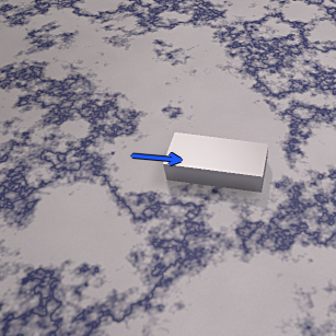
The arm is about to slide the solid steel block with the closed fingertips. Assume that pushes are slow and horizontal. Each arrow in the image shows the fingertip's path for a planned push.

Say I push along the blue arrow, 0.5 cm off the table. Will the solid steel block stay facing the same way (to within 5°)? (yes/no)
yes
